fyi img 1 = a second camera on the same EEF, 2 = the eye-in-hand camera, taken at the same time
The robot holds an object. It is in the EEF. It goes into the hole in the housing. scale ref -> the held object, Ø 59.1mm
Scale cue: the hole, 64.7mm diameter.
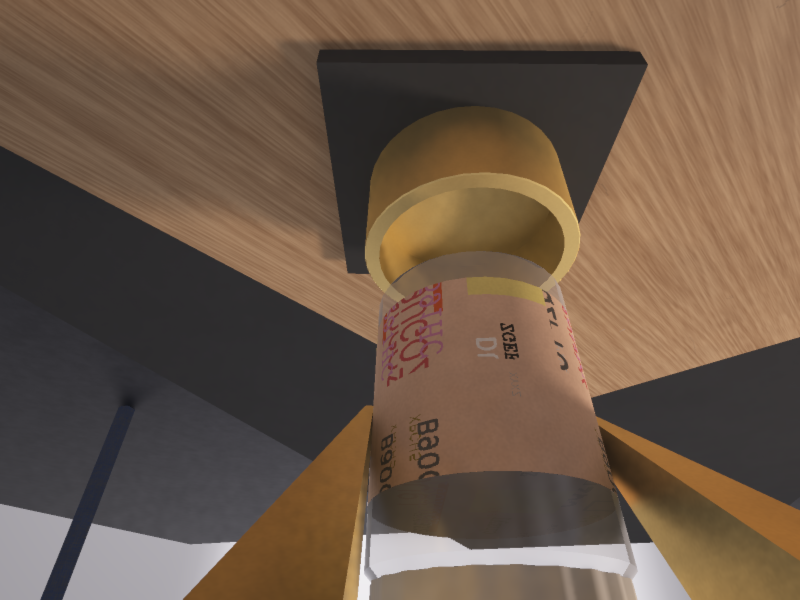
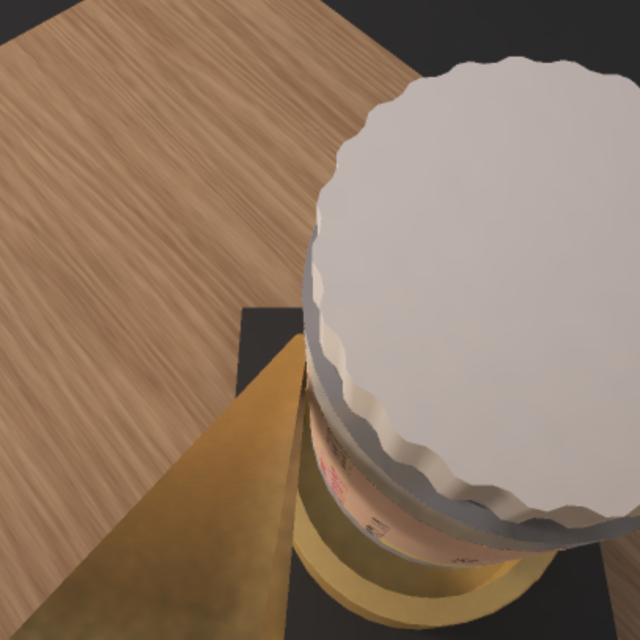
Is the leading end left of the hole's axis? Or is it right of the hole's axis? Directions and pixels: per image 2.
Right
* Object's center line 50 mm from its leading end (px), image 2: [488, 349]
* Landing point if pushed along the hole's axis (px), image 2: [431, 440]
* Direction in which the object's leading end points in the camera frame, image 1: [0.02, -0.77, 0.63]
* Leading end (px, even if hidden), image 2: [443, 417]
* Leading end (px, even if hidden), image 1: [468, 310]
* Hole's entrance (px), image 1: [469, 259]
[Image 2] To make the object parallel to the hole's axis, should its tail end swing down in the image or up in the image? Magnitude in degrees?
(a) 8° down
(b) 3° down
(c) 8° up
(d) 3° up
d
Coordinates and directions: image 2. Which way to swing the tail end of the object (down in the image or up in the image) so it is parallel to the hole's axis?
Up
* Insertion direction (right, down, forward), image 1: [0.02, -0.81, 0.59]
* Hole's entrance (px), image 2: [423, 445]
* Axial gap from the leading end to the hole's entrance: 21.6 mm
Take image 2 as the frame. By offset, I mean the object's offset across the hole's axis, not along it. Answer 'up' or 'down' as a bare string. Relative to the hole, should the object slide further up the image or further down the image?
down
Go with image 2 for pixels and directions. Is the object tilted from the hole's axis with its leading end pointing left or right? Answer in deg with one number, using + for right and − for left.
0
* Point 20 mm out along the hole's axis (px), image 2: [434, 424]
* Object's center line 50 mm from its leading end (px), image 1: [483, 462]
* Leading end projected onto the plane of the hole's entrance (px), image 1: [464, 261]
